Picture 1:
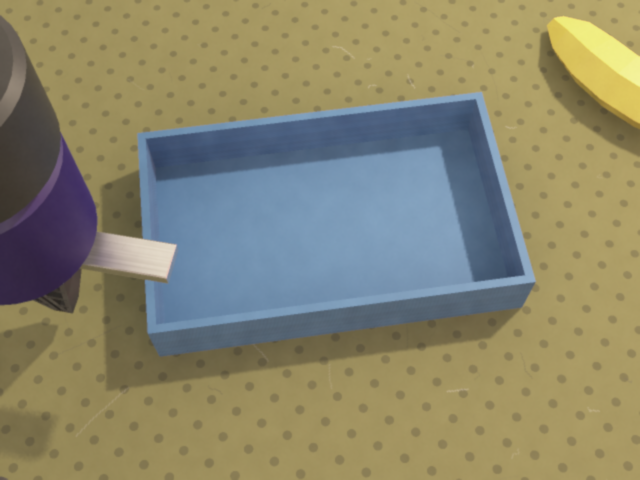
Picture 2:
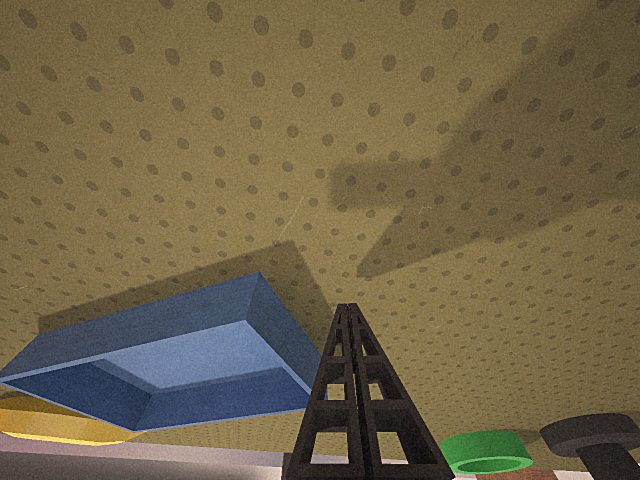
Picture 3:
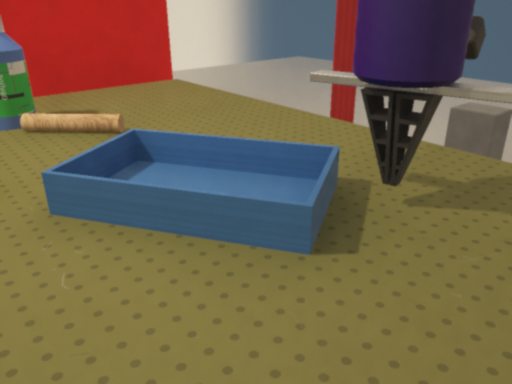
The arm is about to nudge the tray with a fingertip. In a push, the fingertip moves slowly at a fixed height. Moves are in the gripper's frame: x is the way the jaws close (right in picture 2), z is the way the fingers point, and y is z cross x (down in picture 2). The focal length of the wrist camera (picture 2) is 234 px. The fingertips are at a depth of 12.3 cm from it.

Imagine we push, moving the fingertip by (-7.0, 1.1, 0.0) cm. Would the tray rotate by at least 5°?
Yes

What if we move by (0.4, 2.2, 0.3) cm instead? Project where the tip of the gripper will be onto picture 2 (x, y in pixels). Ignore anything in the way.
(351, 327)

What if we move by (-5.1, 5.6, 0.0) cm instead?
(268, 361)

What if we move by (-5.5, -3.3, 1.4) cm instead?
(236, 245)

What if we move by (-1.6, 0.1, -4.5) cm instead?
(313, 411)

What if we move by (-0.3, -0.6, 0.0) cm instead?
(340, 301)
